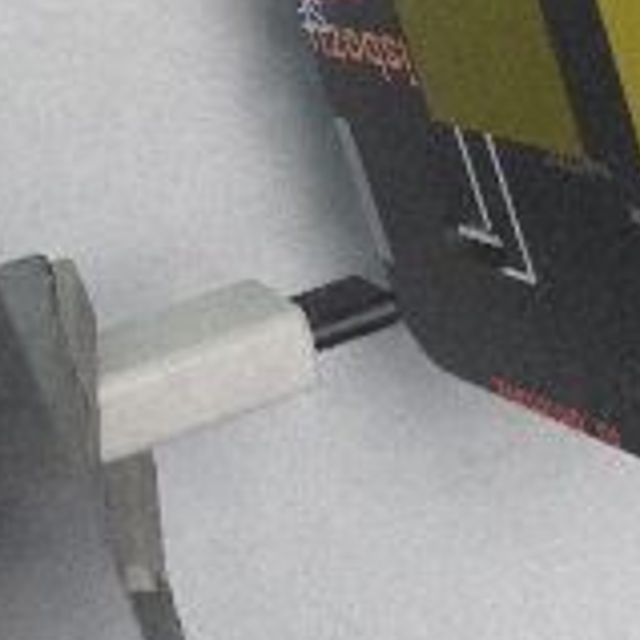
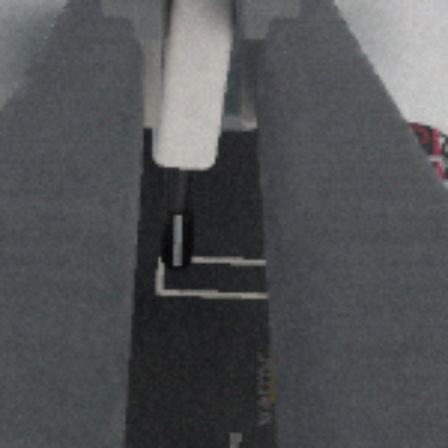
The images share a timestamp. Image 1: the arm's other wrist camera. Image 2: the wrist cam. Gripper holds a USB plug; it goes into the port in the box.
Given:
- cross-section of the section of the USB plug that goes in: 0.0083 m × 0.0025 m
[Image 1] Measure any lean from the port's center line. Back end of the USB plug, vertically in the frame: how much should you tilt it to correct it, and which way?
6.7°, down
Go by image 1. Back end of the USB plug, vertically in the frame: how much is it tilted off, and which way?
6.7°, up
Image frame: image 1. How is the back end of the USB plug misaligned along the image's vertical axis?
Tilted up
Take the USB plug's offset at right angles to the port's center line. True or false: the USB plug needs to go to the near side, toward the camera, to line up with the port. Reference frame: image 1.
False
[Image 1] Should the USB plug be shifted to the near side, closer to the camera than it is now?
No
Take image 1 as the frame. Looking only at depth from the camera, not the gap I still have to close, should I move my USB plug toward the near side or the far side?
Toward the far side.
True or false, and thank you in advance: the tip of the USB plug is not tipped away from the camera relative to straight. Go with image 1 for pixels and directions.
True
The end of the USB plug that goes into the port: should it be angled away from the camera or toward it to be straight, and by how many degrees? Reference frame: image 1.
Away from the camera, 4.3°
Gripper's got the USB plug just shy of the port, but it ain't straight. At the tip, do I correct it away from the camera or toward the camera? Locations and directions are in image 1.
Away
